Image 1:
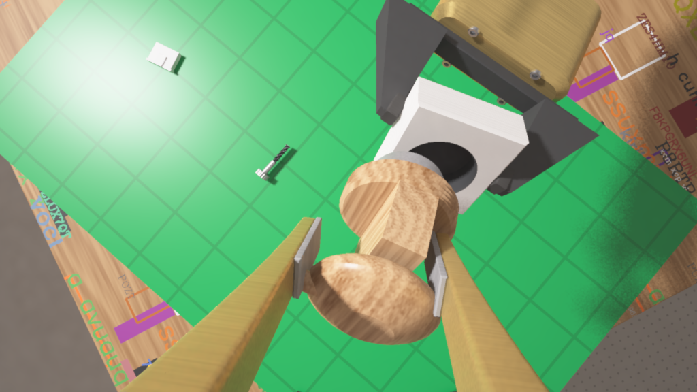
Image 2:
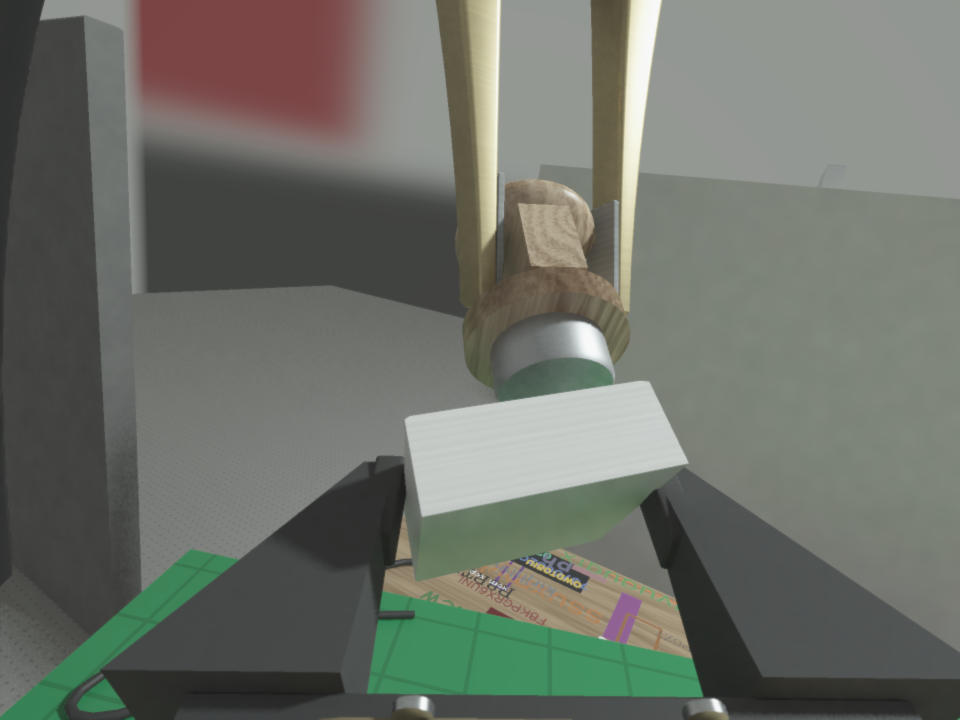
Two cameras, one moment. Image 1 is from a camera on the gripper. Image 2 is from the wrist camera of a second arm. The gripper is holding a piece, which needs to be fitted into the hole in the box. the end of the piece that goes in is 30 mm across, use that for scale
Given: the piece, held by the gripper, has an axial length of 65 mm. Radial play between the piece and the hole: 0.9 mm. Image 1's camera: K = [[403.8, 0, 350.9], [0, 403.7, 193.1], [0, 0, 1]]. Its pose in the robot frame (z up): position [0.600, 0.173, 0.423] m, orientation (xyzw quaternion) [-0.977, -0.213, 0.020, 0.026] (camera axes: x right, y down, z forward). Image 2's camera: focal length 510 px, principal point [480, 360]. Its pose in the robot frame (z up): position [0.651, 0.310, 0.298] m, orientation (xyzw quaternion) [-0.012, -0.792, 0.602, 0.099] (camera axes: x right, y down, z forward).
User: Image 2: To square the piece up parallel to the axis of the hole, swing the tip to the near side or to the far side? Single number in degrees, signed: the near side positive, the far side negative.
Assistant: -5.7

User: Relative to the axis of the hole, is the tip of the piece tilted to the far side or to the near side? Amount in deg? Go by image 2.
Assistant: near side, 5.7 degrees

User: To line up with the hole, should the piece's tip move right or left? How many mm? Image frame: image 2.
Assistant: left, 14.7 mm
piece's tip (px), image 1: [407, 178]
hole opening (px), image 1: [437, 170]
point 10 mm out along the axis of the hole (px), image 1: [437, 187]
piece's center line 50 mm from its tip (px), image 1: [375, 285]
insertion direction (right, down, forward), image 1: [0.13, -0.74, 0.66]
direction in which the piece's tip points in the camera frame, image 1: [0.29, -0.71, 0.64]
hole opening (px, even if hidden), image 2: [511, 455]
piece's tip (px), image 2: [555, 392]
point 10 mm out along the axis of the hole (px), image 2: [500, 417]
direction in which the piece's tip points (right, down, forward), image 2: [0.09, 0.80, -0.59]
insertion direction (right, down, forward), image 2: [0.23, 0.82, -0.52]
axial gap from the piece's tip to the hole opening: 13.3 mm
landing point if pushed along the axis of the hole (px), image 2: [573, 440]
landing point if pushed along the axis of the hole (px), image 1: [408, 156]
